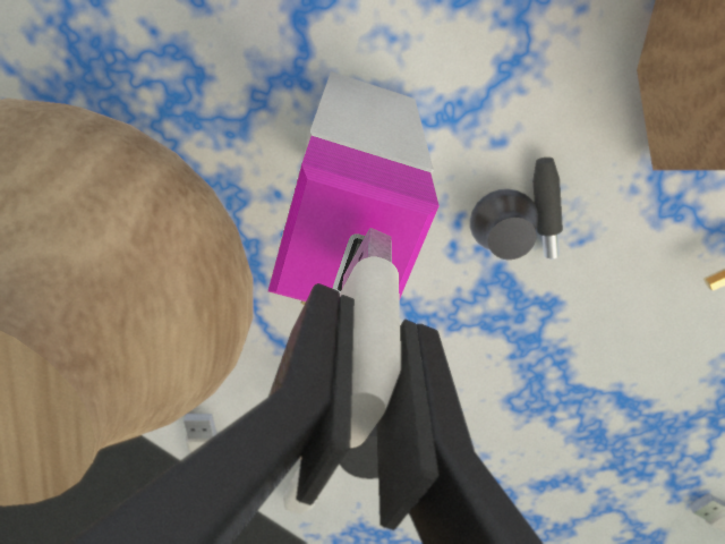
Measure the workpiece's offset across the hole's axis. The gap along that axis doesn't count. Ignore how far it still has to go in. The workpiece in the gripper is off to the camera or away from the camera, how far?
To the camera, 5 mm.

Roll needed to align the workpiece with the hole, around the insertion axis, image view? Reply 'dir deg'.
ccw 8

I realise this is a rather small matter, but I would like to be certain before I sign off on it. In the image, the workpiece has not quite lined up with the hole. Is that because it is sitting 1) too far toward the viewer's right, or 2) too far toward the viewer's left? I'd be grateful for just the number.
1
